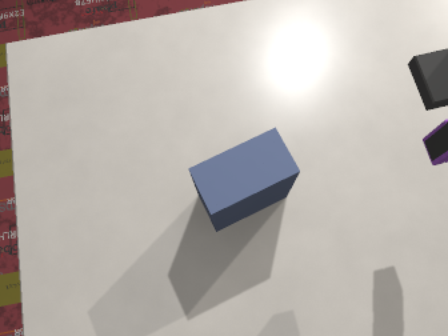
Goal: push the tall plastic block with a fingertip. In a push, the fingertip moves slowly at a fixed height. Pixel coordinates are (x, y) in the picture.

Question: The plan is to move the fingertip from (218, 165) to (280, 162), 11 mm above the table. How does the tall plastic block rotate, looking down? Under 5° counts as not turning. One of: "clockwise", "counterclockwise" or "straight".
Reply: clockwise
